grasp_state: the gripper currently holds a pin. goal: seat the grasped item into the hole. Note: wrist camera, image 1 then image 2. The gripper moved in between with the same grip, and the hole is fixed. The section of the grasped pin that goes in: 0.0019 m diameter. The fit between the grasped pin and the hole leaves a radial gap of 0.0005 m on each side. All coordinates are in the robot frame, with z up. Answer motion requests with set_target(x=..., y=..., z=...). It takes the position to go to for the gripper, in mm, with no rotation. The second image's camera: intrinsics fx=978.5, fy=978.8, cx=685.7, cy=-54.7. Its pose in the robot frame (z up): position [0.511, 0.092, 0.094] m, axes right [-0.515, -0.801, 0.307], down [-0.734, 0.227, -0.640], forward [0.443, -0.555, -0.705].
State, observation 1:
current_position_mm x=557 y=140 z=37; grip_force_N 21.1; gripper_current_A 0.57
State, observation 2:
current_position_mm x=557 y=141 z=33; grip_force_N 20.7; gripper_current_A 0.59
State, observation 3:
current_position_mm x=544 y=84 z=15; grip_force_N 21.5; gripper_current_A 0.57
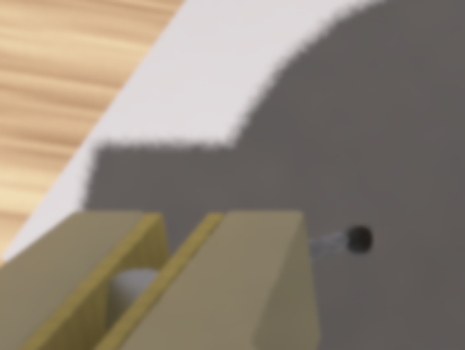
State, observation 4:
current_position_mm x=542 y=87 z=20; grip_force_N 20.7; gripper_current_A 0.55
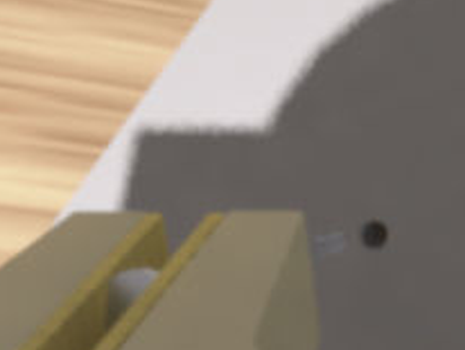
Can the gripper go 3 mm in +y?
set_target(x=542, y=90, z=20)
